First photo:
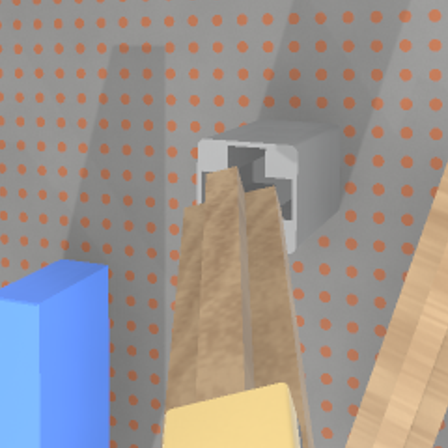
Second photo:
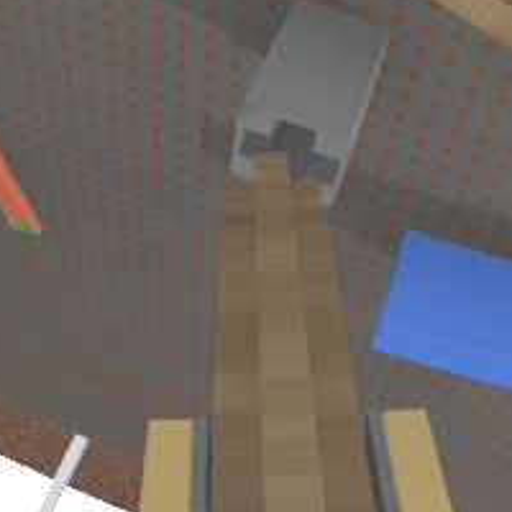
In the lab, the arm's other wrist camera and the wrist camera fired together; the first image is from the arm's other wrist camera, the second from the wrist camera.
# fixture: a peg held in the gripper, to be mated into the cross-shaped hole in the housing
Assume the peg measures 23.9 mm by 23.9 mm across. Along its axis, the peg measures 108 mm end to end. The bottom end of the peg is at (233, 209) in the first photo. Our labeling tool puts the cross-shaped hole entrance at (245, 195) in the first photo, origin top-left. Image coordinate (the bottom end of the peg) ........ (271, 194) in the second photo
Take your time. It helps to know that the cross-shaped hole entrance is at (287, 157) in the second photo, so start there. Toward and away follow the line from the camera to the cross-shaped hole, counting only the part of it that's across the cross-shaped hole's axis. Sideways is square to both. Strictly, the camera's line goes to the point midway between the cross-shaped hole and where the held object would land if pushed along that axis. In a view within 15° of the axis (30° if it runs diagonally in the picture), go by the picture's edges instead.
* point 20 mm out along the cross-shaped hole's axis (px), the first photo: (216, 212)
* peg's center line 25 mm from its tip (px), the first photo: (234, 266)
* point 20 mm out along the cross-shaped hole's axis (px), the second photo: (263, 214)
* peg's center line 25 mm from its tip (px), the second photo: (274, 252)
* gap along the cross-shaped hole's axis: 0.0154 m
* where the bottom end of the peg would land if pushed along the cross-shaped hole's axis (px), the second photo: (290, 151)
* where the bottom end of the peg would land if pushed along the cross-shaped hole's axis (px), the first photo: (255, 196)
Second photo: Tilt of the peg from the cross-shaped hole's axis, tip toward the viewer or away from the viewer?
away
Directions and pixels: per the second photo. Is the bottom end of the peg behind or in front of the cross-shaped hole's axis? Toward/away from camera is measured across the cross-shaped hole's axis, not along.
in front
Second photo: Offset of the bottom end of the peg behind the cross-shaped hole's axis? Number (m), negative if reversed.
-0.0028
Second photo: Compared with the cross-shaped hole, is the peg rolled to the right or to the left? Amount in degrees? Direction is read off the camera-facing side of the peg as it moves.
12 degrees left
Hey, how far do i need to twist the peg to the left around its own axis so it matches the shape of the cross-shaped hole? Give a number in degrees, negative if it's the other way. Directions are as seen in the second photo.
-12
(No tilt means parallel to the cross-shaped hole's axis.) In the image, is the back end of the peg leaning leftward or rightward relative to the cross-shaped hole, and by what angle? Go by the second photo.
Rightward, 13°
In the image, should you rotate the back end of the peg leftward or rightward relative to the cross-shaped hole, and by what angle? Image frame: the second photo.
Leftward, 13°
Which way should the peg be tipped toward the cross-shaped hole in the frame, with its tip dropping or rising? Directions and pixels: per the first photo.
dropping
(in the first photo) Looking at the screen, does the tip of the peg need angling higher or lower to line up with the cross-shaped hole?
Lower
